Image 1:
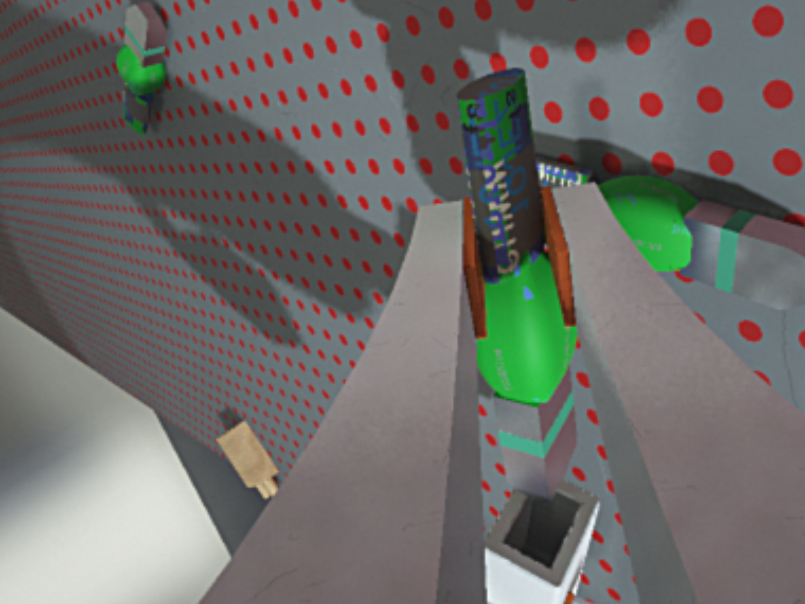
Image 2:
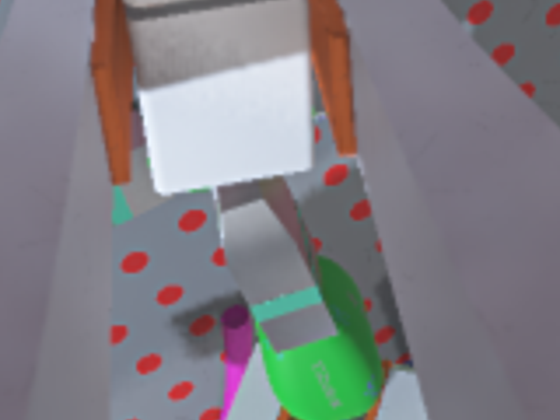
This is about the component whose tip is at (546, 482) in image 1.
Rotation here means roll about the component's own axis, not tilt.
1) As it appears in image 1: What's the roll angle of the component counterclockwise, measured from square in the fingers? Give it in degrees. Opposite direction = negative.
-30
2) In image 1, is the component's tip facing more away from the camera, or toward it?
Away
